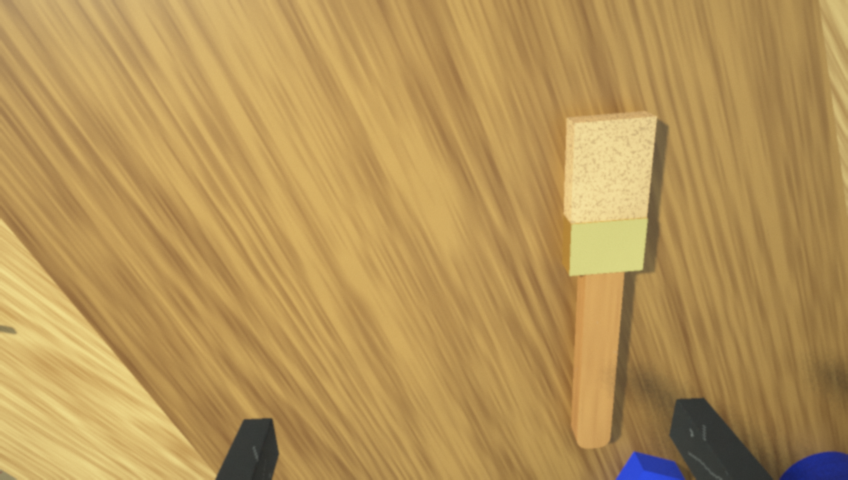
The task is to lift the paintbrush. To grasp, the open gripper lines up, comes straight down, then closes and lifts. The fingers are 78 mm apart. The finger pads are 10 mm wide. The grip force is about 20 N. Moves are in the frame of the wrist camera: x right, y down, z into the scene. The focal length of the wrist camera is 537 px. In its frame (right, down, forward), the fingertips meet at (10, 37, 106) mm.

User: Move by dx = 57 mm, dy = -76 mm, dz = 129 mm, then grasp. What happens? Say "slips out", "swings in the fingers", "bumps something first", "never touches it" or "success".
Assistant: success

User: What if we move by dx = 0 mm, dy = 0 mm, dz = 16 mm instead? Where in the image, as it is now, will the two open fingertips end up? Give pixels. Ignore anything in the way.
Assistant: (295, 411) and (640, 395)

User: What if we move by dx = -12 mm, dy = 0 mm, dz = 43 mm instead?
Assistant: (274, 379) and (555, 366)

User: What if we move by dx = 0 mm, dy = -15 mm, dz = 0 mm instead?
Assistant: (276, 361) and (672, 343)

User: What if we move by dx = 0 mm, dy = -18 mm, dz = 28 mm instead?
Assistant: (307, 323) and (619, 309)

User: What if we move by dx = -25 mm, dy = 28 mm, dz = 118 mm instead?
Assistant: (293, 401) and (481, 392)

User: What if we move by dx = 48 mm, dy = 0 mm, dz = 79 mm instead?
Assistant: (478, 352) and (704, 342)
